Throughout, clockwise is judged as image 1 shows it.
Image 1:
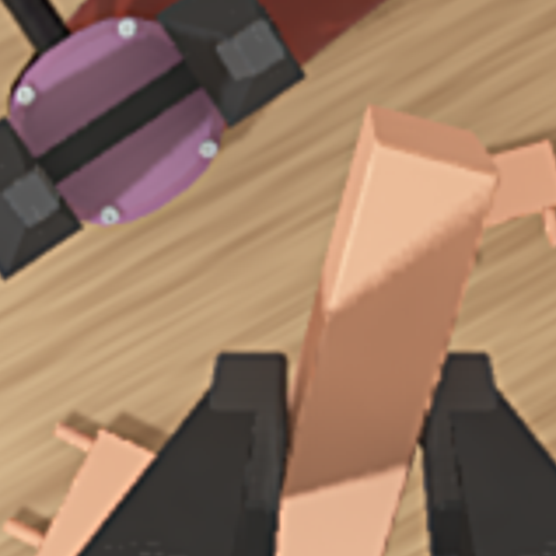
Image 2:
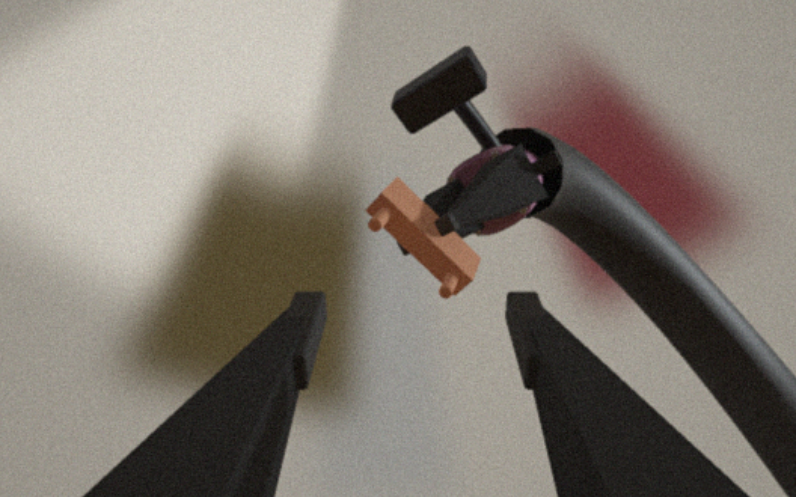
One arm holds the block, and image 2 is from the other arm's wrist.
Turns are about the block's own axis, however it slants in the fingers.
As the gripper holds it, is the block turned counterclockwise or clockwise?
clockwise
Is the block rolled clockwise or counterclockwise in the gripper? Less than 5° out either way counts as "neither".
clockwise
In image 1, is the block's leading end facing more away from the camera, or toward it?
away
